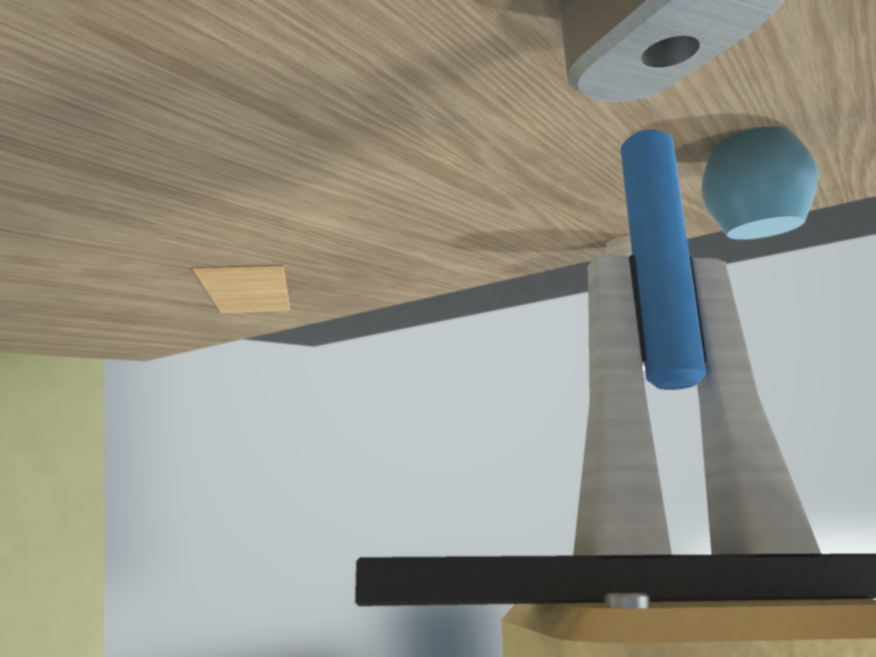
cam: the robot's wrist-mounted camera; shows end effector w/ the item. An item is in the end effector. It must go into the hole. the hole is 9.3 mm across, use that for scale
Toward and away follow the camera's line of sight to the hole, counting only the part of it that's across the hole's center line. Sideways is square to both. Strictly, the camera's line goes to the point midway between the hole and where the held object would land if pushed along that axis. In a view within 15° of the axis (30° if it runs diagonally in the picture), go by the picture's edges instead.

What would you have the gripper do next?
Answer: Tilt the item's back end 10.6° to the far side, pivoting on its tip. Shift the item 5.8 mm right and 7.3 mm to the near side. Then push it straight in.
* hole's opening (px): (670, 52)
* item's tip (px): (645, 139)
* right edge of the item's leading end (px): (663, 135)
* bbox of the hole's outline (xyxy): [641, 35, 699, 67]
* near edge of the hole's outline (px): (668, 37)
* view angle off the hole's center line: 61.7°
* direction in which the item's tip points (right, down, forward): [-0.01, -0.94, 0.33]
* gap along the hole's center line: 10.9 mm
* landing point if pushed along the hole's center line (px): (637, 81)
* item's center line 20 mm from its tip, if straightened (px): (660, 249)
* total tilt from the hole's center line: 10.6°
